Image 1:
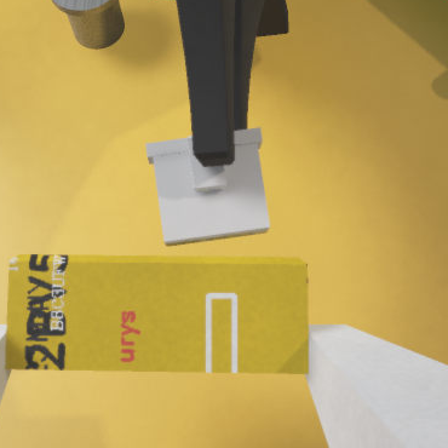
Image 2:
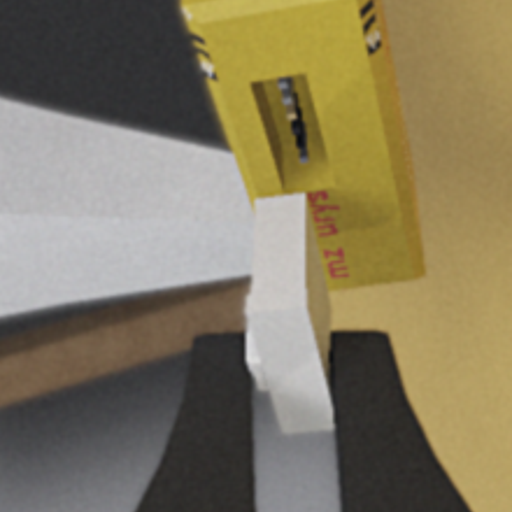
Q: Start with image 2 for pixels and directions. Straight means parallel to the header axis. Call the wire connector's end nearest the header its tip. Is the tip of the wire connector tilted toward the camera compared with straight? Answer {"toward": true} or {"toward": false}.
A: {"toward": false}
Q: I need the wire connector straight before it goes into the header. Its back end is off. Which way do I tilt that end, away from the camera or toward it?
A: Away from the camera.
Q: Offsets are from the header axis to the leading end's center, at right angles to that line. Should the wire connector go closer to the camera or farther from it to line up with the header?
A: Closer
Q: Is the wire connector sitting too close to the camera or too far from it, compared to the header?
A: Too far
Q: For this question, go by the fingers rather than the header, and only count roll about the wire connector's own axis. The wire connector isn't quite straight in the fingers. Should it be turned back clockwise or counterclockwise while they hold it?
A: It should be turned back clockwise, 11 degrees.
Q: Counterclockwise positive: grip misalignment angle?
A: +11°
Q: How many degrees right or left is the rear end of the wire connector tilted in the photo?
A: 2° left.
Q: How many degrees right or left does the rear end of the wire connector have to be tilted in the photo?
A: 2° right.
